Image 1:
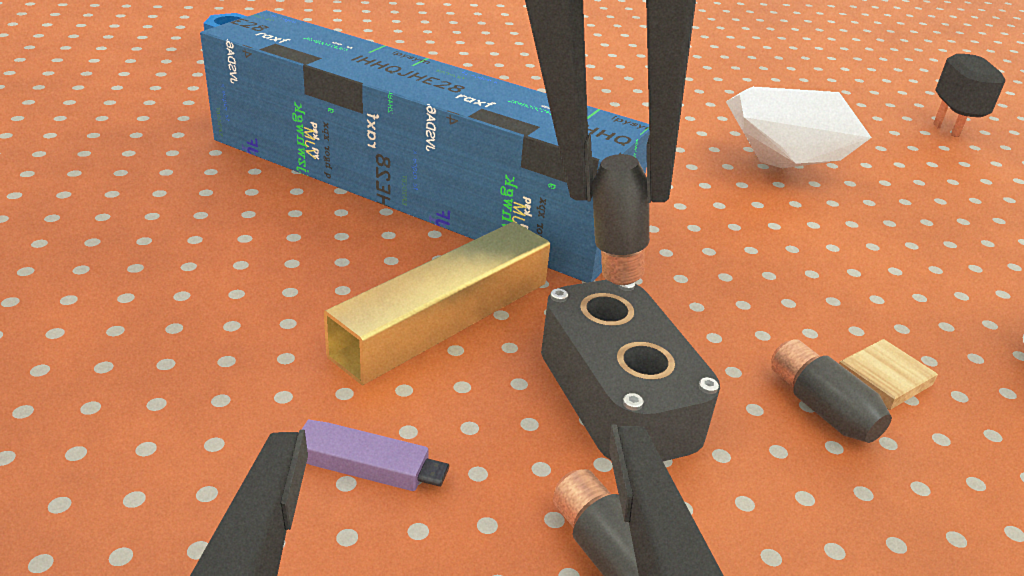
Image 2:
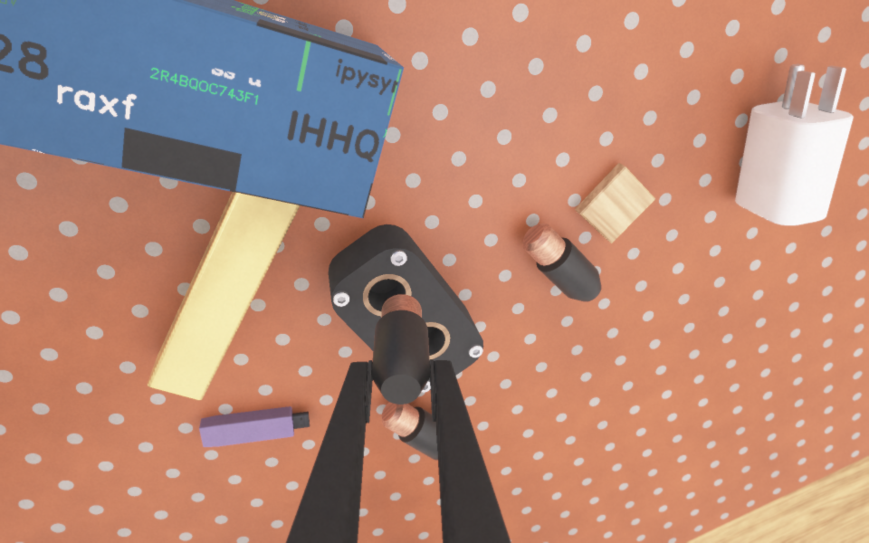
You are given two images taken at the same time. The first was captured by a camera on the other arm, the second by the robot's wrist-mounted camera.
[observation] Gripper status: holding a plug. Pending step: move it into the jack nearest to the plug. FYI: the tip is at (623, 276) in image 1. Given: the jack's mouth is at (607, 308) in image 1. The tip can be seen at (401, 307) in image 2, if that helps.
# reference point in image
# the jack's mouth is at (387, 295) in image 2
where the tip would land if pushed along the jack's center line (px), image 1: (617, 307)
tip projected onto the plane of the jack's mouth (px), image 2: (396, 290)
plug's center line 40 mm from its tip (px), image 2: (400, 386)
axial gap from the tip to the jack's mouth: 12 mm
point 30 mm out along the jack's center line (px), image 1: (620, 231)

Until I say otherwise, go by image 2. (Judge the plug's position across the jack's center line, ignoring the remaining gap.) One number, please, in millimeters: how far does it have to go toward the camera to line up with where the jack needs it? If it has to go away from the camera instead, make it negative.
-1 mm
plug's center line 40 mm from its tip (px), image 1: (619, 166)

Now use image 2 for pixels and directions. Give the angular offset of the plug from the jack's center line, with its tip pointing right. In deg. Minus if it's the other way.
10

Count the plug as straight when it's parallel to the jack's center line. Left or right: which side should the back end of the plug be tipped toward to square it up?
Right
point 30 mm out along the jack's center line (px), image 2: (400, 342)

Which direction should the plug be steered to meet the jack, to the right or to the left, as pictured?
It should be steered to the left.

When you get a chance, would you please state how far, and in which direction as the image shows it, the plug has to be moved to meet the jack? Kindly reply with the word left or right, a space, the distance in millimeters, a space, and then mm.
left 4 mm

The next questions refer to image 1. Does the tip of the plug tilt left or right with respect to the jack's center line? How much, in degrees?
right, 10°
